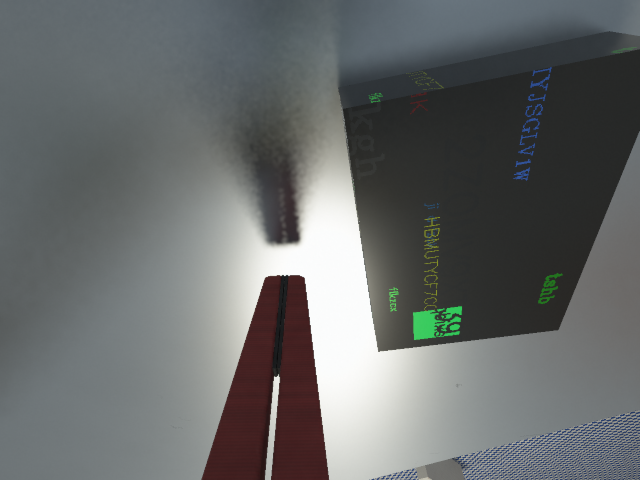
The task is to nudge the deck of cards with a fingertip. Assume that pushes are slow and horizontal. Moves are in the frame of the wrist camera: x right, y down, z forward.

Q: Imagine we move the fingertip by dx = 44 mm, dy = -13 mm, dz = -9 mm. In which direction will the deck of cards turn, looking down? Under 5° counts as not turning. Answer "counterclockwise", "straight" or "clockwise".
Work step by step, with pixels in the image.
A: The push goes from (285, 279) to (437, 238).
In the image, it goes mostly right.
The center of mass is at (466, 229).
The push's line passes through the center of mass.
Pushing right, through the center of mass, slides it with almost no turn.
Answer: straight
